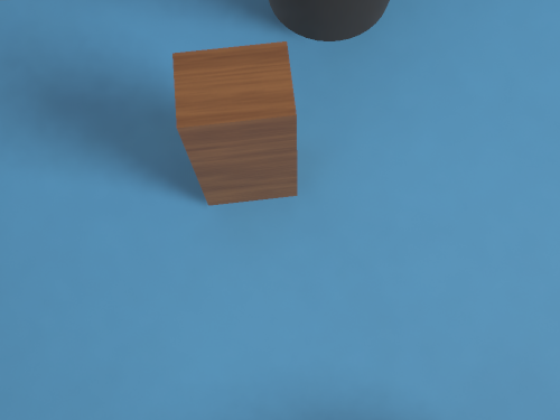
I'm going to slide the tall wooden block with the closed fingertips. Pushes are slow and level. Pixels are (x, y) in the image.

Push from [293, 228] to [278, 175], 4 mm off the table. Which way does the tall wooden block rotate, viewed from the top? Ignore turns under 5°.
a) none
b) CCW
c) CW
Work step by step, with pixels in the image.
In the image, it goes mostly up.
The center of mass is at [242, 133]. Projected to the push's height, it's at [249, 167].
The push's line passes right of the center of mass.
Pushing up, right of the center of mass, turns it counterclockwise.
Answer: b
